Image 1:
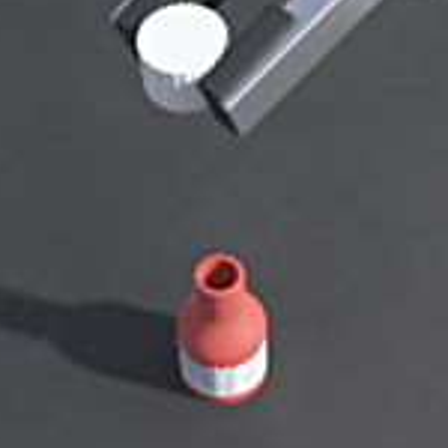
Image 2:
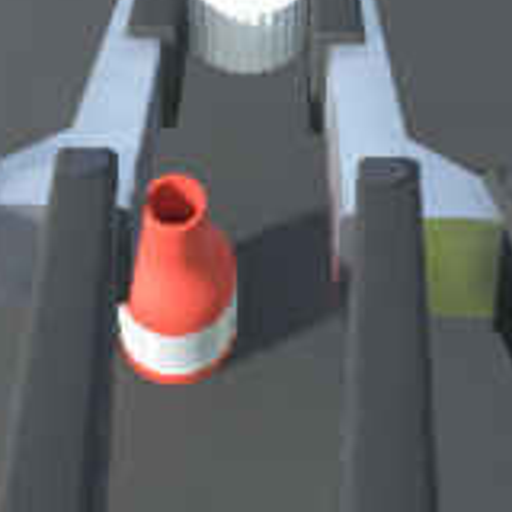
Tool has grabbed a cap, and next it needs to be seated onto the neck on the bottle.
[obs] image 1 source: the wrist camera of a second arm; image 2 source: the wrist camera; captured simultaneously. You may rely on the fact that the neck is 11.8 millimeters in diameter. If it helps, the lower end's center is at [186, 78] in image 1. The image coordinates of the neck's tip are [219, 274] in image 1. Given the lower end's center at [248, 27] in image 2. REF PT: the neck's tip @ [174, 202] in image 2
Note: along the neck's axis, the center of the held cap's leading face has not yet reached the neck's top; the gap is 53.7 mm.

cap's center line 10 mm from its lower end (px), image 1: [183, 45]
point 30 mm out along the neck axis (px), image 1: [215, 196]
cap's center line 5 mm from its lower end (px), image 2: [248, 3]
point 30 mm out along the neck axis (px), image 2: [170, 97]
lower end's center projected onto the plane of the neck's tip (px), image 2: [243, 228]
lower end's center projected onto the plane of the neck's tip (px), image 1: [197, 232]
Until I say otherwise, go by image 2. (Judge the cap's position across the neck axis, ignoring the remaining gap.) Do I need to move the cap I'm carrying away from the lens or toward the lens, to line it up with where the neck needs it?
I need to move it away from the lens.
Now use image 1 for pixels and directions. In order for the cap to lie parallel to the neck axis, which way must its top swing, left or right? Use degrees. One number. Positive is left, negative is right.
-1
